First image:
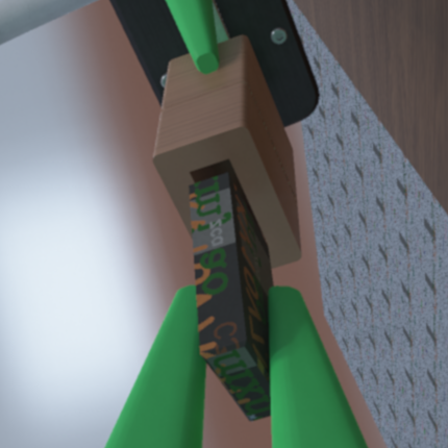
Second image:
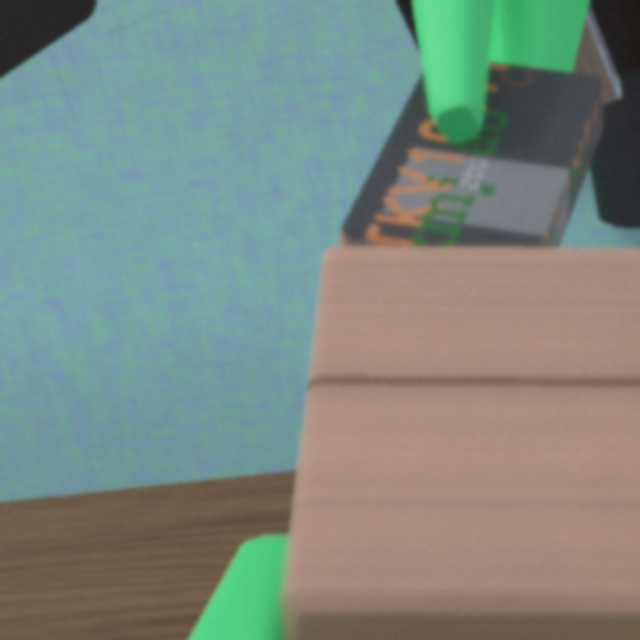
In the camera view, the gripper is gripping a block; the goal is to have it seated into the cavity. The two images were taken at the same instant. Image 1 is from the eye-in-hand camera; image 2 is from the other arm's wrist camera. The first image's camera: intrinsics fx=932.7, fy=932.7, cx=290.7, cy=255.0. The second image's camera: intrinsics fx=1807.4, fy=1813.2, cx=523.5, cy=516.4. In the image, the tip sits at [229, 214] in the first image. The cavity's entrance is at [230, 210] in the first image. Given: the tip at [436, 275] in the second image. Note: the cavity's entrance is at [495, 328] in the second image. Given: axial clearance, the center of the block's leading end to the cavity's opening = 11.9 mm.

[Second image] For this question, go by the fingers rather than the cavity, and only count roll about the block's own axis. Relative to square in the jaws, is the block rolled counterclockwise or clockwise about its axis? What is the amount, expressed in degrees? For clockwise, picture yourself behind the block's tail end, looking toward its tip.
Counterclockwise, 21 degrees
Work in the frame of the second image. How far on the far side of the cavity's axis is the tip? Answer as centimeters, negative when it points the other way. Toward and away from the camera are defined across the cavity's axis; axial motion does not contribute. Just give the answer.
0.27
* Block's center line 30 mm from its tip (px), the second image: [504, 122]
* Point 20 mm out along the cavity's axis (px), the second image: [495, 209]
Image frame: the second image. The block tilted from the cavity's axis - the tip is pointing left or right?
Left
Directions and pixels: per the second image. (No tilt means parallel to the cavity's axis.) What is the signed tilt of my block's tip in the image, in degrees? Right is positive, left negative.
-13°
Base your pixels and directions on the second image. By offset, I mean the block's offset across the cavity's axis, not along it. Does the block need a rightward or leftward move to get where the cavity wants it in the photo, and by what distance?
Rightward, 6.0 mm
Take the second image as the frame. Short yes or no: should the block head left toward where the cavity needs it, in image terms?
No
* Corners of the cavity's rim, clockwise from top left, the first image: [189, 171], [229, 158], [268, 246], [230, 258]
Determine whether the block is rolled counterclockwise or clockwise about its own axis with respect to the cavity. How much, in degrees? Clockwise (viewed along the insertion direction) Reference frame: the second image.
0 degrees
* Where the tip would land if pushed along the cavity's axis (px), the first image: [230, 181]
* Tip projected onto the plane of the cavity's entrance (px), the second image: [433, 348]
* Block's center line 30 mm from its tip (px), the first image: [244, 348]
